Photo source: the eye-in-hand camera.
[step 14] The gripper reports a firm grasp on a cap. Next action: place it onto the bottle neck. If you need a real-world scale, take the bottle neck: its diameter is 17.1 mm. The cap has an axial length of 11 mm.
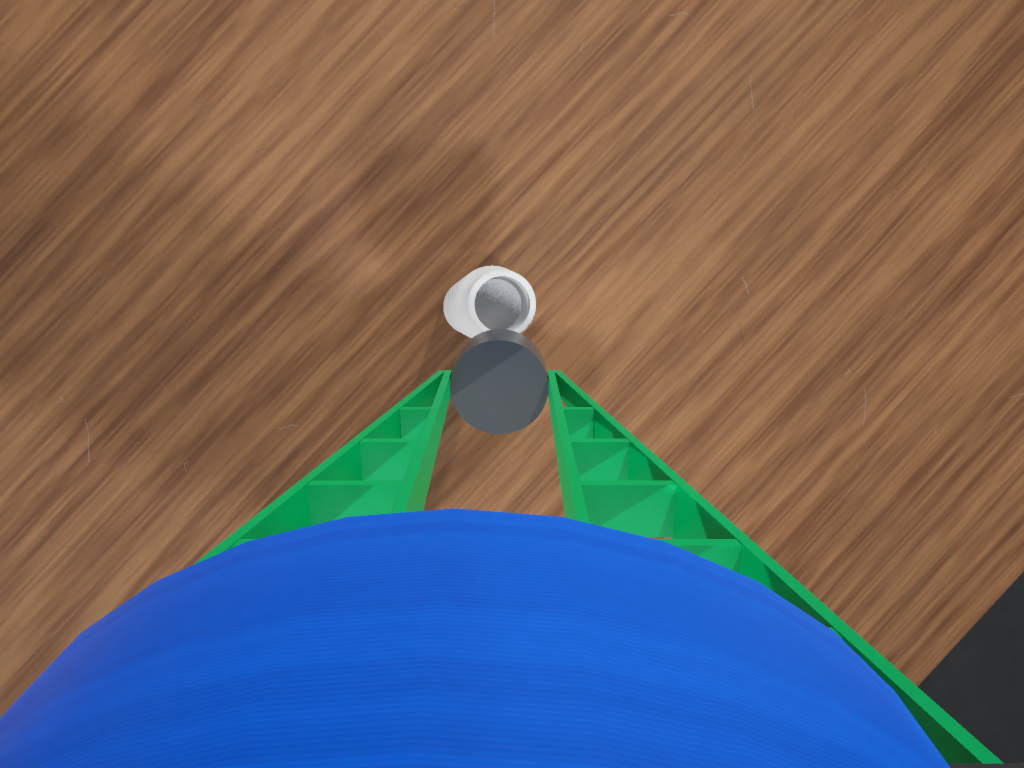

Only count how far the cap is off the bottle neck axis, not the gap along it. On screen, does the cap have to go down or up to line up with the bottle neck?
Up
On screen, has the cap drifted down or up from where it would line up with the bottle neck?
Down
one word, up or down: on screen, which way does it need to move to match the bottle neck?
up
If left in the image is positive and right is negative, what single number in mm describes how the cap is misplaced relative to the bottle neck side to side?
+2 mm
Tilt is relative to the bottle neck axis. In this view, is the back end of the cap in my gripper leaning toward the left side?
Yes
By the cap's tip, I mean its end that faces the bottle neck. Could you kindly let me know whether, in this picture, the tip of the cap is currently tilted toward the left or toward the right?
The tip is tilted toward the right.
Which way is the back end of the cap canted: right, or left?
It's canted left.
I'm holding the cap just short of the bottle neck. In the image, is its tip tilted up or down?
Up
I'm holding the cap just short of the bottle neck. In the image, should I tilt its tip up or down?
Down
